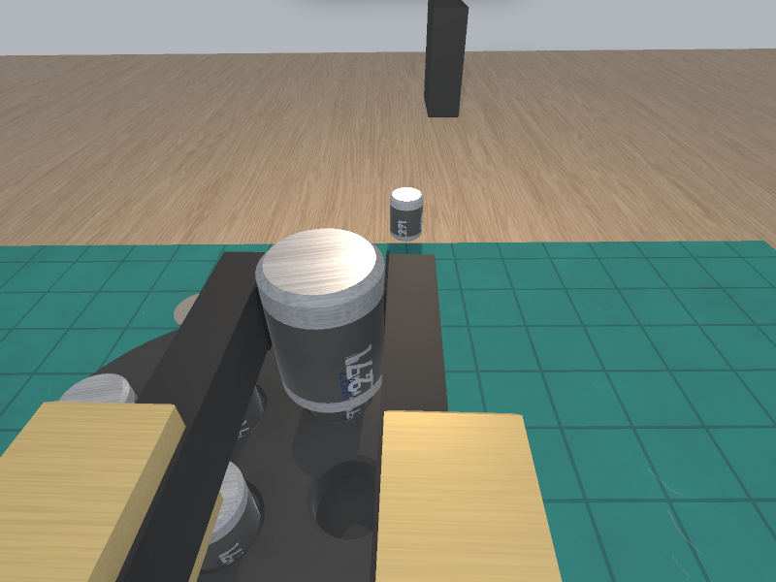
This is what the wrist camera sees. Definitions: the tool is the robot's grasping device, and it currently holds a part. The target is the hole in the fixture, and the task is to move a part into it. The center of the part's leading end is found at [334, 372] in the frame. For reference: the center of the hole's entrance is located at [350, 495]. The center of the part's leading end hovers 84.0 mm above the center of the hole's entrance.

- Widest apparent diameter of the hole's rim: 82 px
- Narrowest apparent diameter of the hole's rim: 76 px
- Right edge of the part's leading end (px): [378, 365]
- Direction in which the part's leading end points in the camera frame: [0.01, 0.76, 0.64]
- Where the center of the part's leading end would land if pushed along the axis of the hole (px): [352, 498]
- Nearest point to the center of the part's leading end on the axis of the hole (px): [333, 369]
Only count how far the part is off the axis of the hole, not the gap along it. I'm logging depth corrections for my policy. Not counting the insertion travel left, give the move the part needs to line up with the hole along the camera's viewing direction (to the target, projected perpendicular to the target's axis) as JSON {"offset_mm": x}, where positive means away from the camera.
{"offset_mm": 1.4}
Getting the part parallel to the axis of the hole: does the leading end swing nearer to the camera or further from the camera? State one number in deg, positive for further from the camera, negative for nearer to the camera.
0
